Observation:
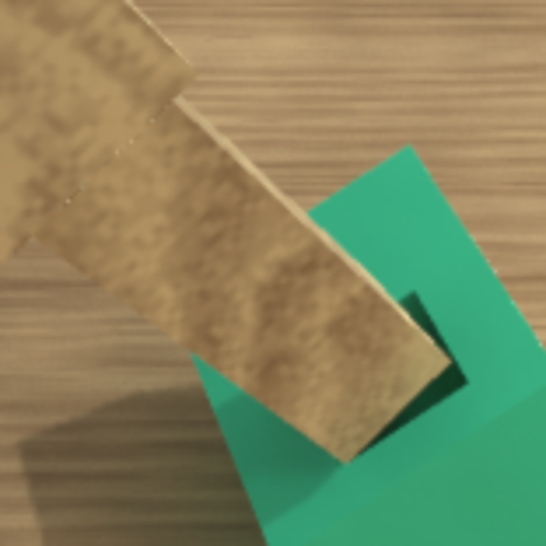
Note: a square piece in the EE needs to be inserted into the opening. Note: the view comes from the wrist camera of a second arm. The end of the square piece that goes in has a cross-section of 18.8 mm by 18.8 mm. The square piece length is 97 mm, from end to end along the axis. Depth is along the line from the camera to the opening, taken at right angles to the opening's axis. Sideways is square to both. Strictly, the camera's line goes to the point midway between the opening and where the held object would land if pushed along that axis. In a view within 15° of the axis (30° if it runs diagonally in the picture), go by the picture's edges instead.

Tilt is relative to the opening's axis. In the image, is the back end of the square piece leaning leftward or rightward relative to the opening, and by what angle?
Leftward, 7°
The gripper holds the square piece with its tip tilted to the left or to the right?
The tip is tilted to the right.
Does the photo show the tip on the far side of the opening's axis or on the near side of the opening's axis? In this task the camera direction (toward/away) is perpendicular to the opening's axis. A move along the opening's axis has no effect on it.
near side
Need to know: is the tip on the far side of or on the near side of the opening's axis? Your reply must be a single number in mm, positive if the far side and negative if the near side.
-1
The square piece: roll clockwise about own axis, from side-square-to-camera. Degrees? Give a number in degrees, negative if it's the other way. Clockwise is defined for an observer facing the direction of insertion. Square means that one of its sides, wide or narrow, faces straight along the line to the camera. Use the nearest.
7
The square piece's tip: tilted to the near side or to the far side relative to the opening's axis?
far side
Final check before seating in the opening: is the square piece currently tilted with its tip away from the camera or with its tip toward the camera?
It is tilted with its tip 9° away from the camera.
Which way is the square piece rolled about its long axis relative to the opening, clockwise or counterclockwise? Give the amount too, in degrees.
counterclockwise, 9 degrees
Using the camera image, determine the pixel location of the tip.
(359, 368)
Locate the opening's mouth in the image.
(378, 376)
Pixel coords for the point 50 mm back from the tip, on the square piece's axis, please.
(145, 188)
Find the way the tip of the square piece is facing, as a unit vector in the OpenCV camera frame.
[0.40, 0.46, 0.80]
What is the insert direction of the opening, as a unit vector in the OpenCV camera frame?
[0.39, 0.61, 0.69]
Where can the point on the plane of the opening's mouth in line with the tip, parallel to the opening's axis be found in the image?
(375, 387)
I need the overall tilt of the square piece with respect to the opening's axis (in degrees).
11 degrees
